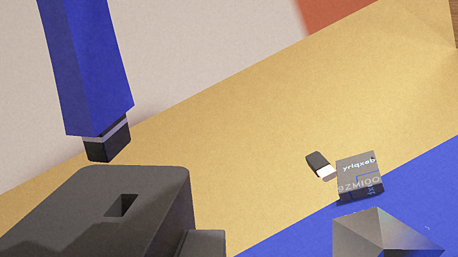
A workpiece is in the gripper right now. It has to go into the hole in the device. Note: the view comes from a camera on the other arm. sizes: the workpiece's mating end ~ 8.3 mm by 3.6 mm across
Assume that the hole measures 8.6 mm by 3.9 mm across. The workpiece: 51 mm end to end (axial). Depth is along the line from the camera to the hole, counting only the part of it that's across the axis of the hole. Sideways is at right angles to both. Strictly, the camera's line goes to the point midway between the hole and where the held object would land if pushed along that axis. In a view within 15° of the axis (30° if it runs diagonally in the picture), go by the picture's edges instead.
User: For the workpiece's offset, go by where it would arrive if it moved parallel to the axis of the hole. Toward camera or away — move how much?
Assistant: 4.9 mm away from the camera.
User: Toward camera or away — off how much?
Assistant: 4.9 mm toward the camera.
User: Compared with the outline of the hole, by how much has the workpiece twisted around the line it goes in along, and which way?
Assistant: Clockwise, 5°.
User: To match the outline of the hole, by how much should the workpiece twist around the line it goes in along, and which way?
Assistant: Anticlockwise, 5°.
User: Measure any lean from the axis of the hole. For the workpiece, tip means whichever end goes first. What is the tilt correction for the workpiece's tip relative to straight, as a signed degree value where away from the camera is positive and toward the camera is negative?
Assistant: -5°
